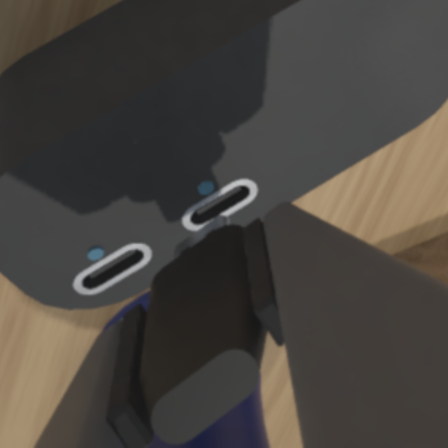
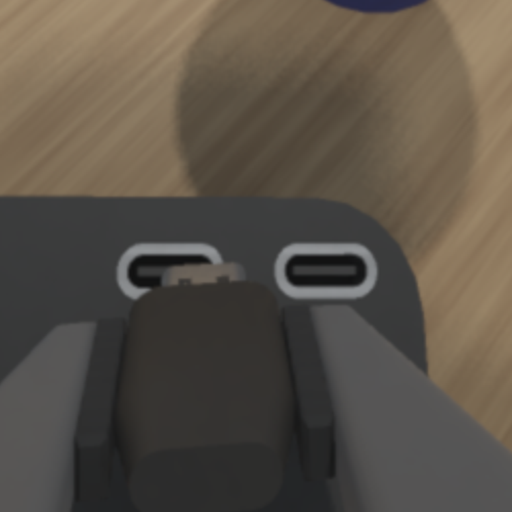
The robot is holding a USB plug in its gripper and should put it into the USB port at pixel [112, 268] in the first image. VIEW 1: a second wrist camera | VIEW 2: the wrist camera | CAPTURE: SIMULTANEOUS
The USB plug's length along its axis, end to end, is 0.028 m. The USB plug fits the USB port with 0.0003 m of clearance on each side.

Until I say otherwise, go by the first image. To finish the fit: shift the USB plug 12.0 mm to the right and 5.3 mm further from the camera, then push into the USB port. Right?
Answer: No. That move goes the wrong way. Swing the USB plug's tail end 8 degrees to the right and 26 degrees further from the camera, pivoting on its tip. Turn it 4 degrees clockwise, as seen from its tail end. Shift the USB plug 12.0 mm to the left and 5.3 mm further from the camera. Then slide it straight in.

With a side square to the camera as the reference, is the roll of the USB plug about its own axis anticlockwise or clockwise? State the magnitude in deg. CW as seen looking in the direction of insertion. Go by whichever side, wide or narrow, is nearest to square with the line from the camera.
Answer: Anticlockwise, 32 degrees
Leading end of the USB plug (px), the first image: (202, 237)
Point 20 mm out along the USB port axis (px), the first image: (130, 436)
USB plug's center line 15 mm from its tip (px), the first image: (204, 307)
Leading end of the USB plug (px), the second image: (203, 275)
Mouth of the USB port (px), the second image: (326, 270)
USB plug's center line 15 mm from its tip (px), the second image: (205, 366)
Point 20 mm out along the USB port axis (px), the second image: (368, 265)
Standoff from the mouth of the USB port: 3.4 mm
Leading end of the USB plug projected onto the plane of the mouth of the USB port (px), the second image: (201, 276)
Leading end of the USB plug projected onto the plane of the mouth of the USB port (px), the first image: (197, 215)

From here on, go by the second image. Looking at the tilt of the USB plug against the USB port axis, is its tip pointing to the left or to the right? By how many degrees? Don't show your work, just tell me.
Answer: Right, 1 degree

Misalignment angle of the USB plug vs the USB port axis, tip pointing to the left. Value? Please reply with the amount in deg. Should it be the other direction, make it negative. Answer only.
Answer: -1

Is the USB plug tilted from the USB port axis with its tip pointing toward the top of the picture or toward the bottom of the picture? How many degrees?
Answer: Up, 27 degrees

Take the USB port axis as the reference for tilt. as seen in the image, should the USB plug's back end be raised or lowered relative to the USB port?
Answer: it should be raised.

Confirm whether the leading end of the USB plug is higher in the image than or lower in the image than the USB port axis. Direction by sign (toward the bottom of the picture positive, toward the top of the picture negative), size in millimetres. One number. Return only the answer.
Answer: 0.6

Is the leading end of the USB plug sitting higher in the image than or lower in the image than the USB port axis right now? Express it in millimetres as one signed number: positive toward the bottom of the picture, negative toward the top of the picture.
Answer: 0.6
